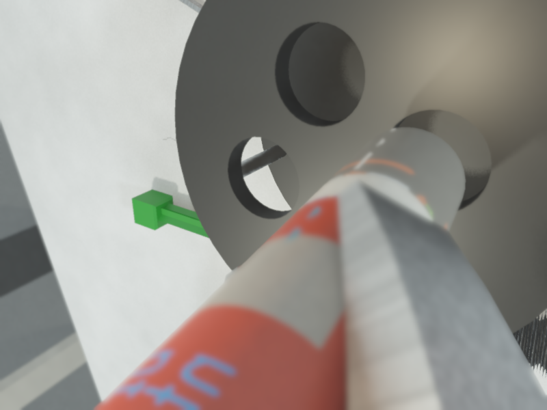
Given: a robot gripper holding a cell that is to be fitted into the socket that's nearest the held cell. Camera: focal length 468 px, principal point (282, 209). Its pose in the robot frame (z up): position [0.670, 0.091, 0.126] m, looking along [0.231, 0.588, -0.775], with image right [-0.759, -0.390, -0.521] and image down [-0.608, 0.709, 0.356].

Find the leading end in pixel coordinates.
(408, 179)
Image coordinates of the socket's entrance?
(433, 163)
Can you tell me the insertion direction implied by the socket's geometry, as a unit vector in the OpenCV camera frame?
[0.52, -0.36, 0.78]
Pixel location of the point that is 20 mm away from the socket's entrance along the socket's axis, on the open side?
(402, 195)
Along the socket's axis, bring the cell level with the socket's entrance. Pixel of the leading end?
(425, 162)
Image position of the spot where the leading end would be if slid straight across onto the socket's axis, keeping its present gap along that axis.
(416, 180)
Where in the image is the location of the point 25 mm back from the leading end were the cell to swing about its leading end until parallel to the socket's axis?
(356, 229)
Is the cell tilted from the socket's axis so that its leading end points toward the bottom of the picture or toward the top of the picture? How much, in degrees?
4° up
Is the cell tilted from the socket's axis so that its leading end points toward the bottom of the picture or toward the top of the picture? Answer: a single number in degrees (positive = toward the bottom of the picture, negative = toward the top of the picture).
-4
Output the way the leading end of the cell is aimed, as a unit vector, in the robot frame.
[0.08, -0.03, -1.00]
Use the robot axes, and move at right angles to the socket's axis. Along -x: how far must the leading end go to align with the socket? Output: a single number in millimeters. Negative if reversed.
+1.4
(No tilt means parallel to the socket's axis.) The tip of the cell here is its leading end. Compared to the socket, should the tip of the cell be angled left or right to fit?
Right.
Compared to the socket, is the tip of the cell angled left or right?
Left.
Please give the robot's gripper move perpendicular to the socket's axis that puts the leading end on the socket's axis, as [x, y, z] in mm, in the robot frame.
[-1.4, -0.8, 0.0]
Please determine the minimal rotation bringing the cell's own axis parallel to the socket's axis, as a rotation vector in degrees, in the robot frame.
[2, 5, 0]
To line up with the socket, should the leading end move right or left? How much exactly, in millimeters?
1.7 mm right
